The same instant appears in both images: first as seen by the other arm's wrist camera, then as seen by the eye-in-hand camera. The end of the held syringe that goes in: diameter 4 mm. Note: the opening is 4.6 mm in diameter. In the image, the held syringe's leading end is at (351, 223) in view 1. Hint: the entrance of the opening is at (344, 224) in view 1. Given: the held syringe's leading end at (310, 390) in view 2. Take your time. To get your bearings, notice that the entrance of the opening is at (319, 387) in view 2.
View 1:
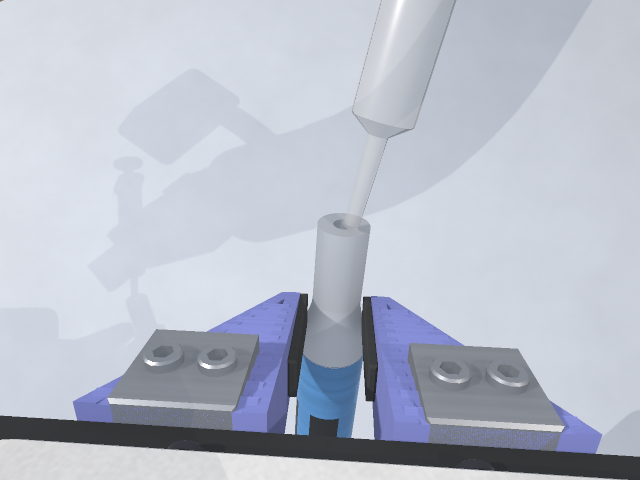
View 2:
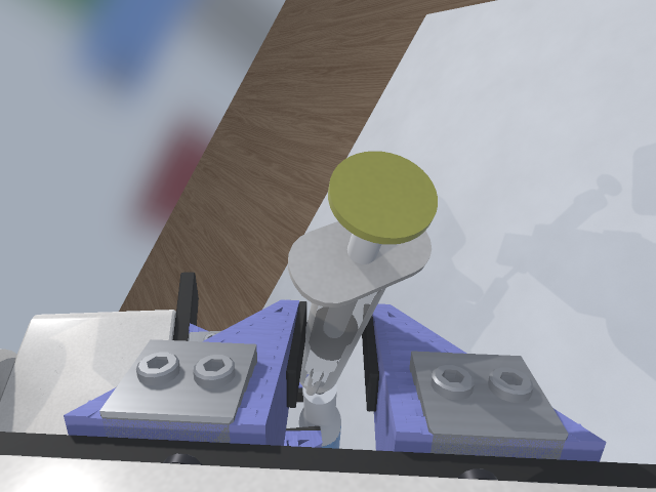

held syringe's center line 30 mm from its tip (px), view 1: (397, 70)
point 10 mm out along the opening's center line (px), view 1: (348, 180)
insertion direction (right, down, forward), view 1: [-0.06, 0.87, 0.49]
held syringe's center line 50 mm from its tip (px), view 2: (331, 334)
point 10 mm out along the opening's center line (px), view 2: (319, 374)
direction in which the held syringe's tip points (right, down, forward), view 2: [-0.12, 0.52, 0.84]
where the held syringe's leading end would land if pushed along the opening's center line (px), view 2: (310, 393)
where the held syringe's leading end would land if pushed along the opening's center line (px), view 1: (350, 231)
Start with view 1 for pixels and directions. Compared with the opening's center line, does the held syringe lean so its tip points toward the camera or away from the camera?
toward
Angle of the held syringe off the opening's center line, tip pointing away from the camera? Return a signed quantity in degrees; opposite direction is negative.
-6
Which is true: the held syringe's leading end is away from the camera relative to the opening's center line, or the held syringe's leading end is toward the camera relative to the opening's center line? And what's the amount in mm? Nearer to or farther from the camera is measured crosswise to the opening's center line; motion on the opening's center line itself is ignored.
toward, 3.0 mm
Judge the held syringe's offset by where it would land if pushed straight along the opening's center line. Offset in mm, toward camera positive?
3.0 mm
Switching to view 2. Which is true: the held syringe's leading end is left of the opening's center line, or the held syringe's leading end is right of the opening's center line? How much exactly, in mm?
left, 2.9 mm
